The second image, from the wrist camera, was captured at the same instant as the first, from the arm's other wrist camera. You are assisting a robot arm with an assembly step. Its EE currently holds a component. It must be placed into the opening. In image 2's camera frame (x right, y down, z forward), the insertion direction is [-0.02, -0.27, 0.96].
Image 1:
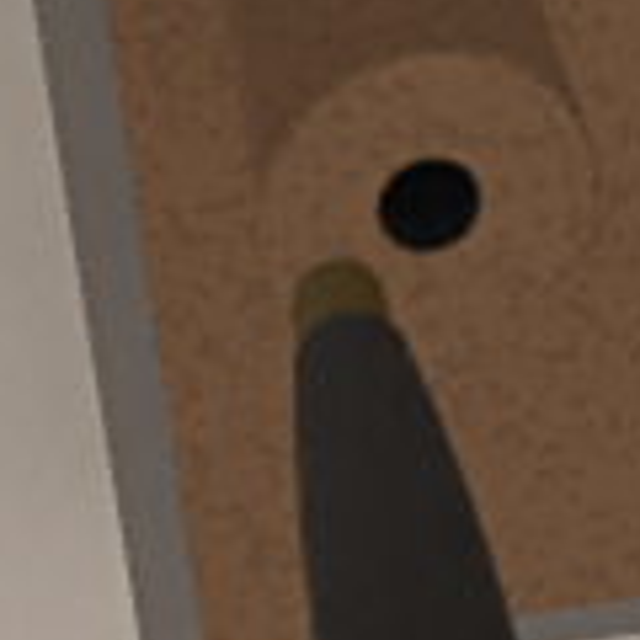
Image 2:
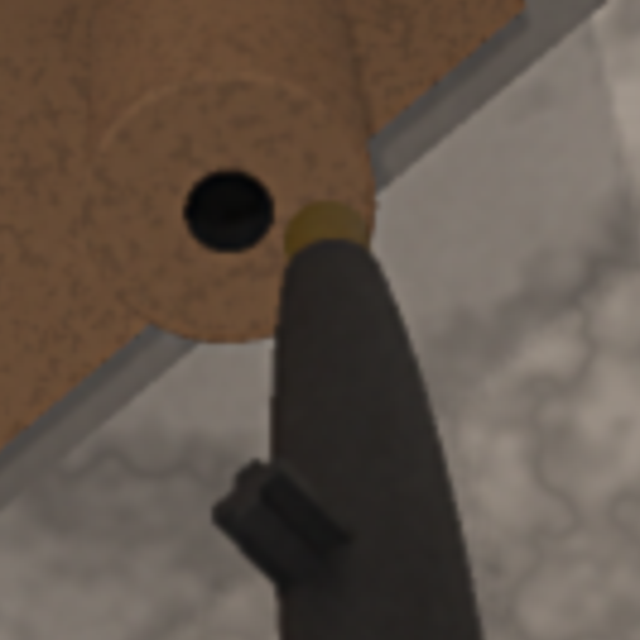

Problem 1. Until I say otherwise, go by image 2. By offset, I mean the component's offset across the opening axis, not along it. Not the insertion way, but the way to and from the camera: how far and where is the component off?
2.4 mm too close to the camera
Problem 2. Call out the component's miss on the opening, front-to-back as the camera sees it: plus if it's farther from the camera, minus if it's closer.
-2.4 mm
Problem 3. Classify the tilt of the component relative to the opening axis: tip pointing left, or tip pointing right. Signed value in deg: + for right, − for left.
0
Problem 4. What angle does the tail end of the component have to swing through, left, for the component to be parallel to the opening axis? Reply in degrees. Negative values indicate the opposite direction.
0
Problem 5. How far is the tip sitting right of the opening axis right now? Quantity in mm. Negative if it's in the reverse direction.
5.5
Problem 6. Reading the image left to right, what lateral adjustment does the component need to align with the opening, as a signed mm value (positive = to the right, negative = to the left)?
-5.5 mm
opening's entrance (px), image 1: (429, 205)
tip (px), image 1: (337, 299)
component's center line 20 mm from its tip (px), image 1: (382, 503)
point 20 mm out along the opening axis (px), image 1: (480, 389)
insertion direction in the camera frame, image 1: [0.03, -0.61, 0.79]
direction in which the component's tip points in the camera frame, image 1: [0.03, -0.61, 0.79]
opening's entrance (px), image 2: (229, 211)
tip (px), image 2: (326, 238)
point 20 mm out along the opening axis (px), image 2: (237, 354)
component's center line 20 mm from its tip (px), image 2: (347, 393)
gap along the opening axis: 11.1 mm
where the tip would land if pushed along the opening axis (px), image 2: (317, 165)
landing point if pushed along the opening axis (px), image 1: (315, 202)
